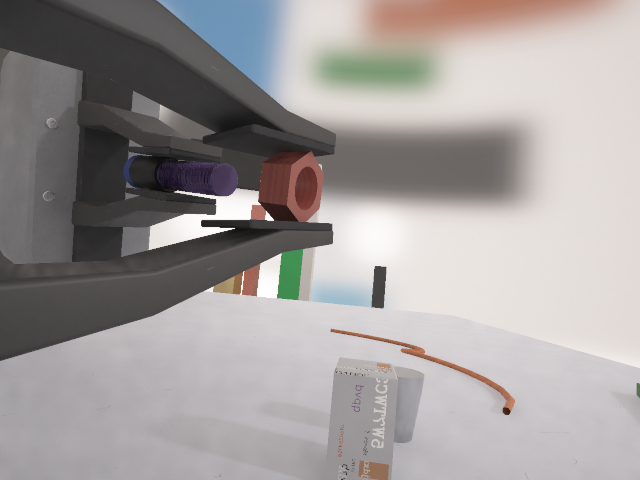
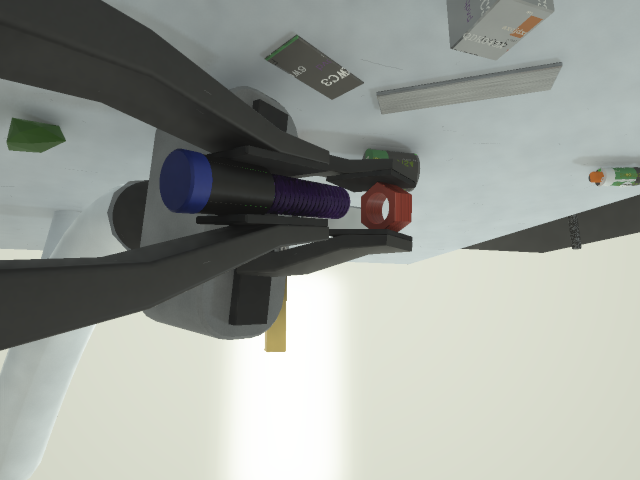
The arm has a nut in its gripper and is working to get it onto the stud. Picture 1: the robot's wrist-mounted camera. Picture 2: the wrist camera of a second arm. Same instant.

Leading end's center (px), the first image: (278, 185)
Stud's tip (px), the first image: (225, 180)
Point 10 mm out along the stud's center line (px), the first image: (243, 182)
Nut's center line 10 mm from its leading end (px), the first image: (306, 188)
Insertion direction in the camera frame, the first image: [-0.76, -0.15, 0.63]
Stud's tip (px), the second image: (337, 202)
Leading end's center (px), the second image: (377, 208)
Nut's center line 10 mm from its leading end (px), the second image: (393, 209)
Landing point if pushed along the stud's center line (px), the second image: (338, 202)
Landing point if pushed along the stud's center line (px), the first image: (226, 180)
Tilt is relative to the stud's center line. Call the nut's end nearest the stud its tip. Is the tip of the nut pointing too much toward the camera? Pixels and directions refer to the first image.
Yes
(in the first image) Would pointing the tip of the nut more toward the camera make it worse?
Yes
